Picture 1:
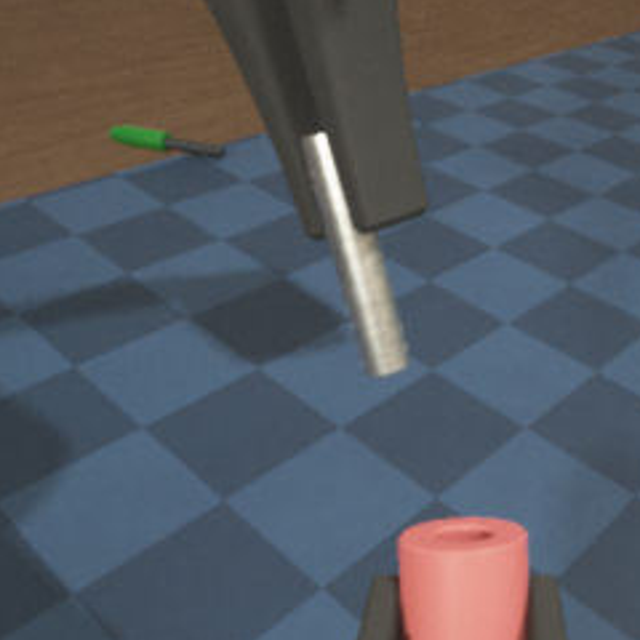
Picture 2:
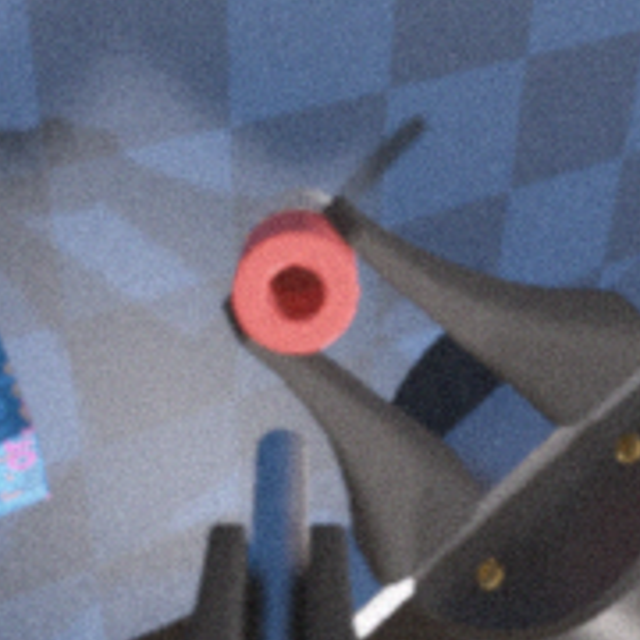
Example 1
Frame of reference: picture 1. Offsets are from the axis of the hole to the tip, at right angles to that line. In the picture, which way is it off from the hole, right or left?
left
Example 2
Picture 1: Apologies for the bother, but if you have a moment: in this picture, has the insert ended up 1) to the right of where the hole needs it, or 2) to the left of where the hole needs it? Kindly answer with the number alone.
2
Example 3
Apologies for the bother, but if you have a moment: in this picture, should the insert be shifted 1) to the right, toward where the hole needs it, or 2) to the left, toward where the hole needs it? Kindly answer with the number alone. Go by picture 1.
1
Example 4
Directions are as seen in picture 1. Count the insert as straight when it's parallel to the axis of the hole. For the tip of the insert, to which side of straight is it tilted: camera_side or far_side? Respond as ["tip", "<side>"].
["tip", "far_side"]
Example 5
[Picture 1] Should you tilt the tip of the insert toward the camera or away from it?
toward
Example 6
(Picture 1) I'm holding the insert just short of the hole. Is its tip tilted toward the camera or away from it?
Away from the camera.
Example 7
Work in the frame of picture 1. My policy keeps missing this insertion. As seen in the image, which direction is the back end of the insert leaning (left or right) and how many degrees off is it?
Left, 13 degrees
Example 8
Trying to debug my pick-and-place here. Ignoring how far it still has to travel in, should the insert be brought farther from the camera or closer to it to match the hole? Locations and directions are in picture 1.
Farther
